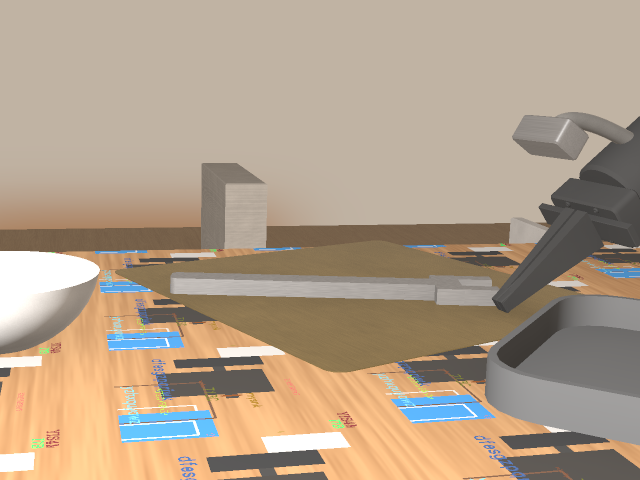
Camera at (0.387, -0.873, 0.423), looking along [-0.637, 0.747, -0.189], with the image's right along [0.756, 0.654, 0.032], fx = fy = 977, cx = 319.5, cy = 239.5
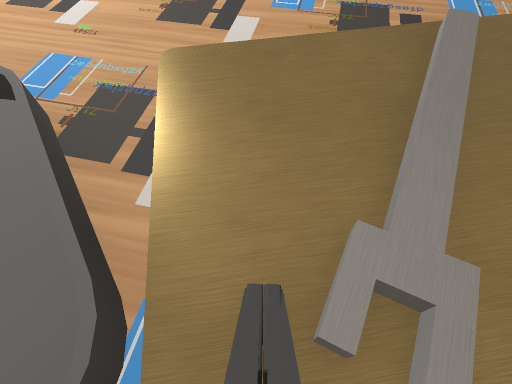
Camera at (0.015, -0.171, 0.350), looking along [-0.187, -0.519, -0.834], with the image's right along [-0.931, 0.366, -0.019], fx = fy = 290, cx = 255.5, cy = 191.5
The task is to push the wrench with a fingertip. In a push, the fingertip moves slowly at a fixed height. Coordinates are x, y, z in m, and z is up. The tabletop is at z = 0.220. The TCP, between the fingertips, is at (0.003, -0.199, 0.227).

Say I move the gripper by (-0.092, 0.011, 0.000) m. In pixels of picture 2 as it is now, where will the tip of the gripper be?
(461, 241)

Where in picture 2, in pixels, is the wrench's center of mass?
(432, 141)

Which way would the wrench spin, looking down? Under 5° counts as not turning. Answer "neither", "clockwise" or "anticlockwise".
anticlockwise
